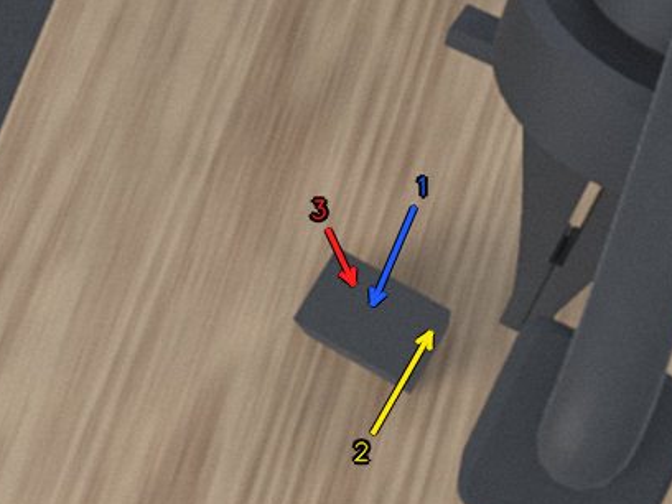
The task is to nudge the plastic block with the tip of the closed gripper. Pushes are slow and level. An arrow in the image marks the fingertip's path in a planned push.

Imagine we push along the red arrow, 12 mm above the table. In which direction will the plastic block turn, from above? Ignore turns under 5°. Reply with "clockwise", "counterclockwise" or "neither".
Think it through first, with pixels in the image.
The push goes from (328, 230) to (353, 283).
In the image, it goes mostly down.
The center of mass is at (375, 323). Projected to the push's height, it's at (376, 327).
The push's line passes through the center of mass.
Pushing down, through the center of mass, slides it with almost no turn.
Answer: neither
